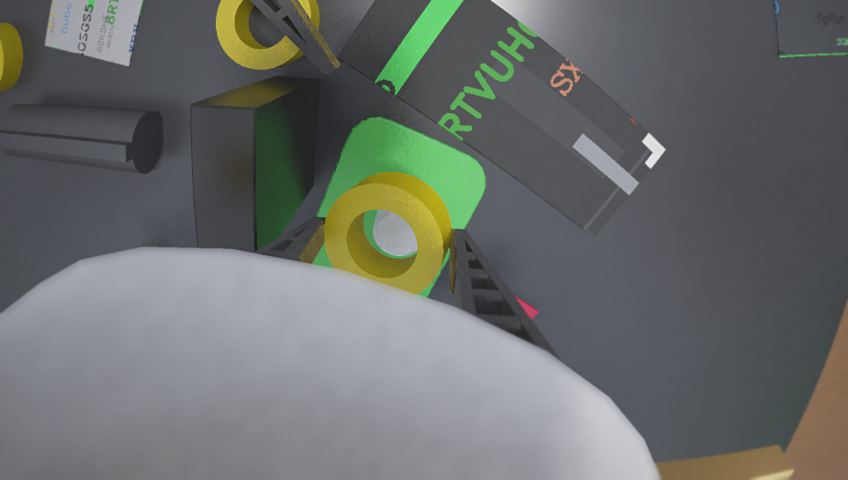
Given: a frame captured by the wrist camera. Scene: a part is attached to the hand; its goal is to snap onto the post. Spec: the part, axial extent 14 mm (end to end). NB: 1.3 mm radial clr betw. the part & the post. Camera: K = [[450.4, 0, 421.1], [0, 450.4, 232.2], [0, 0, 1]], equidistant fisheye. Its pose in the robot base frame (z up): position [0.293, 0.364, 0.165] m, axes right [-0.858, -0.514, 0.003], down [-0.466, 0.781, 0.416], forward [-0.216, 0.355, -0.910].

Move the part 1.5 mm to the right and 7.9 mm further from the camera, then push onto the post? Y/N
No. Tilt the part's rear end 14° to the right, pivoting on its leading end. Then make that move, and push it straight on.
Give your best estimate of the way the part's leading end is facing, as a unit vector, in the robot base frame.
[-0.23, -0.07, -0.97]
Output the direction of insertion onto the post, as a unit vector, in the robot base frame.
[0.00, 0.00, -1.00]
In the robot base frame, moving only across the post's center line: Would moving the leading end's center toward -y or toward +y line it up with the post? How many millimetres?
+y, 6.6 mm
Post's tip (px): [399, 234]
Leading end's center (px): [395, 227]
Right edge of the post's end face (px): [422, 236]
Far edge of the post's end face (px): [397, 254]
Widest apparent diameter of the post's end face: 46 px
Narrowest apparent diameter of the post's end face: 41 px
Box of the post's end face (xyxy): [376, 212, 422, 254]
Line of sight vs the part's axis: 26°
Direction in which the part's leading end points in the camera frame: [0.23, -0.35, 0.91]
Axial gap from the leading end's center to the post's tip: 12.8 mm
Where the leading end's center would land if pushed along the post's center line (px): [397, 211]
